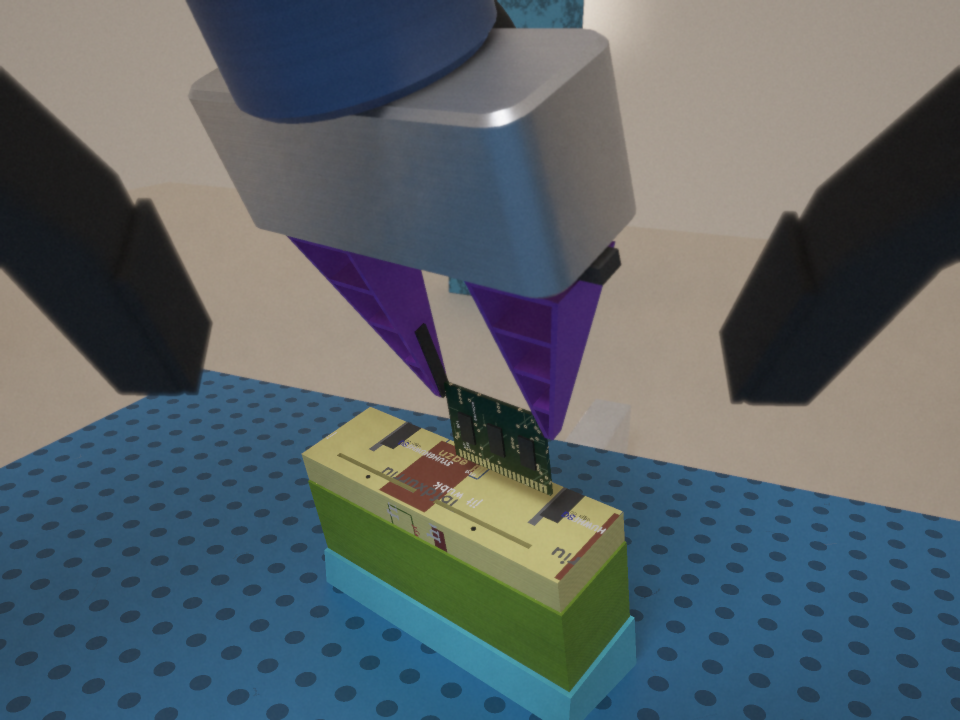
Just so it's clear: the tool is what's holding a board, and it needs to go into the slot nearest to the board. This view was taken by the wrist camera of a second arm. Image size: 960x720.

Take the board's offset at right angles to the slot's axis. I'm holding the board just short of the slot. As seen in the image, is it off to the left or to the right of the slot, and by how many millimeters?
To the right, 11 mm

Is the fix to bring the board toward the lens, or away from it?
Toward the lens, 12 mm.

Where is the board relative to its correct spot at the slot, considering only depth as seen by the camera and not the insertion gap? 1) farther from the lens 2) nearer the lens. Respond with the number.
1
